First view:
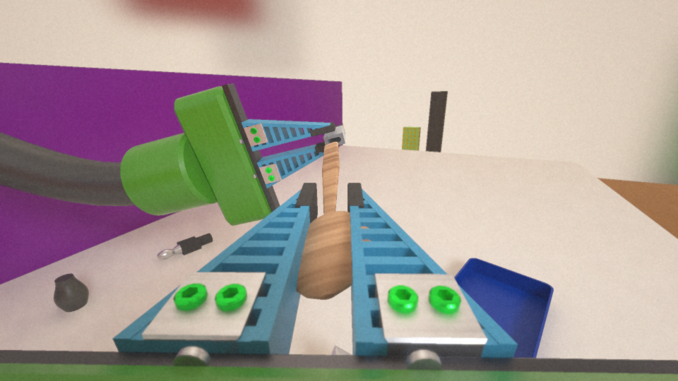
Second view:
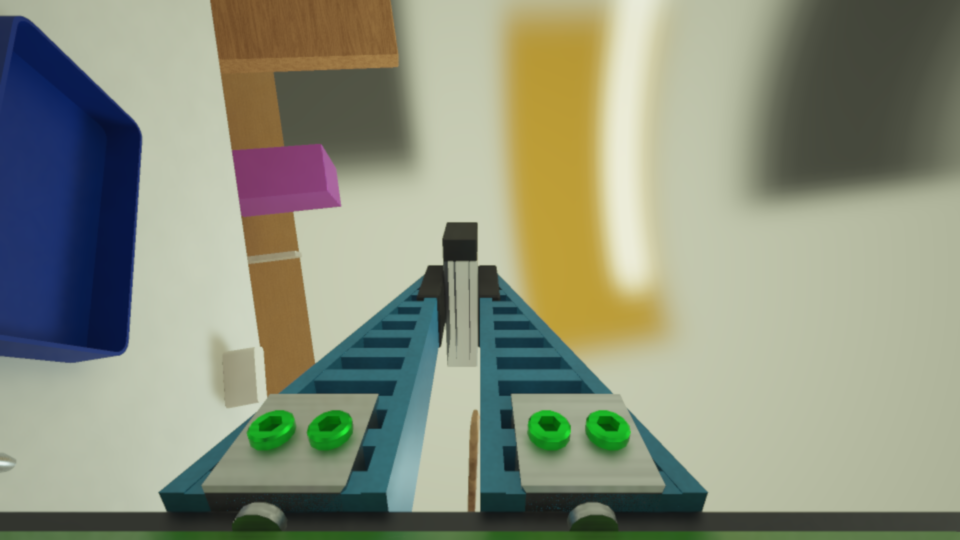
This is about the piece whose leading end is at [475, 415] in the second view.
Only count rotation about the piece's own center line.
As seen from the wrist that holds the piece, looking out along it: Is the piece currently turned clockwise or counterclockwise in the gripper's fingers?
Counterclockwise
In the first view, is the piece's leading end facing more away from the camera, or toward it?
Away
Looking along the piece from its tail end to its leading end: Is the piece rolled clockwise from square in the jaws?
No
